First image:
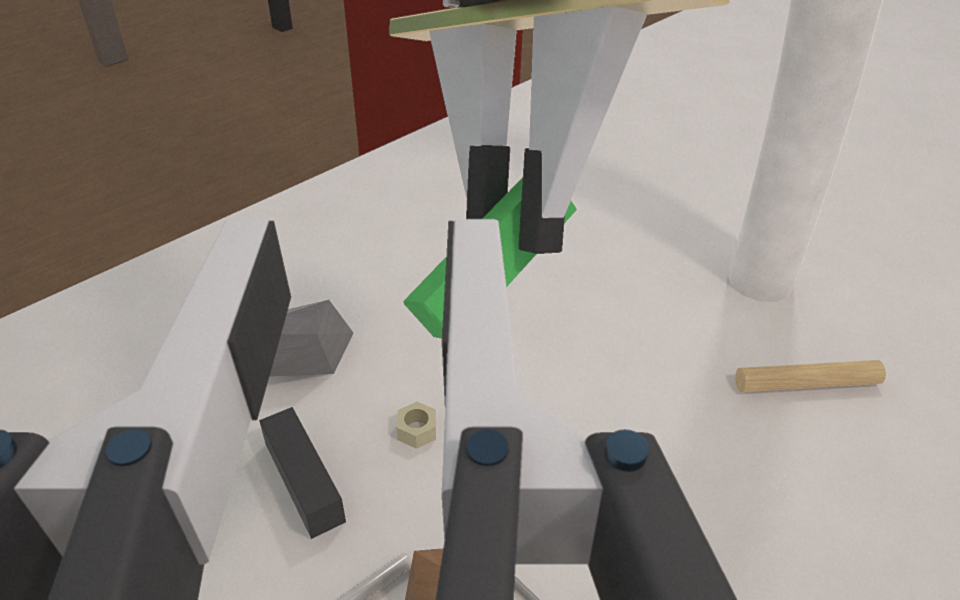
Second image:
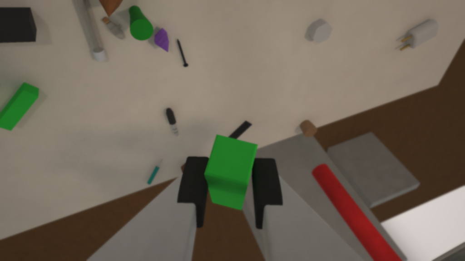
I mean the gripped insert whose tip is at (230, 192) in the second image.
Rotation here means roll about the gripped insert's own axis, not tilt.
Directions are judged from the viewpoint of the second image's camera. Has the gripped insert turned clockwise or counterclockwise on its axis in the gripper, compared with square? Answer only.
Clockwise
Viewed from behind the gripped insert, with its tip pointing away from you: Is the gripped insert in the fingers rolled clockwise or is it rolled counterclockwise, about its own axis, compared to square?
Clockwise
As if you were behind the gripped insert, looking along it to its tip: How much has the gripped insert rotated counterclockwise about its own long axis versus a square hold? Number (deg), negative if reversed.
-13.5
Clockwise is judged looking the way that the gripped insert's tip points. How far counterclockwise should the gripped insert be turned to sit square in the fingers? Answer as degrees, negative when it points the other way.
13.5
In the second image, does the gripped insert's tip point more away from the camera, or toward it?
Away
